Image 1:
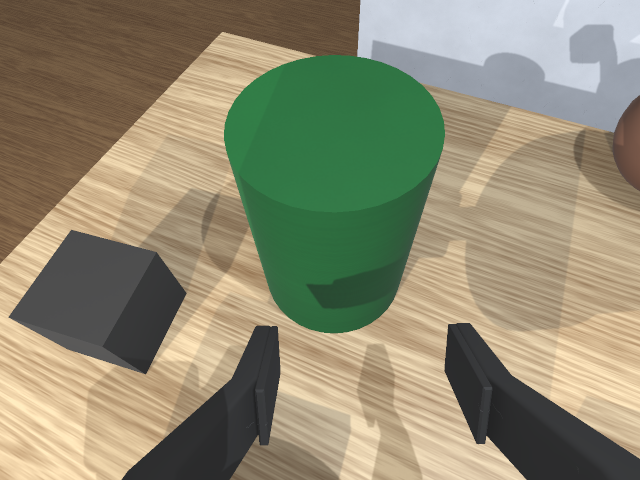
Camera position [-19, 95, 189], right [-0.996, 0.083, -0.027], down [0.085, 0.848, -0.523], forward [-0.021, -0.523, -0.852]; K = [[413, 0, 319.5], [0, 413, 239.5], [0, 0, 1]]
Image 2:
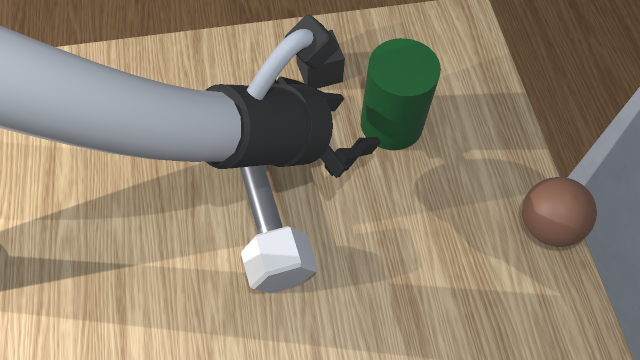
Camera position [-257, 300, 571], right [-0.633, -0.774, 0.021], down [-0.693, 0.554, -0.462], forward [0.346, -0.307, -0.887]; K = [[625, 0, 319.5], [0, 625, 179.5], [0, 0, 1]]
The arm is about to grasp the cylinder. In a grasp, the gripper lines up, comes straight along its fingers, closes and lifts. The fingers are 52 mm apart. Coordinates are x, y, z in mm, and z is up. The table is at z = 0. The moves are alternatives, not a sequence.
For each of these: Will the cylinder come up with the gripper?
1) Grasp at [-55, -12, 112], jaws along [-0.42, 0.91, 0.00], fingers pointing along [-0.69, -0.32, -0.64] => No
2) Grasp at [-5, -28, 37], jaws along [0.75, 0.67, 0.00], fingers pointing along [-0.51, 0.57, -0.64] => No
